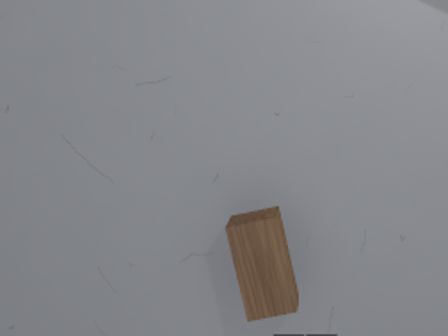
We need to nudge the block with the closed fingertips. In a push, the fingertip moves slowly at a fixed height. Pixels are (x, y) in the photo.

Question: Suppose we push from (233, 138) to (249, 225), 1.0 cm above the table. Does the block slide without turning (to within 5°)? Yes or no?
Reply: Yes
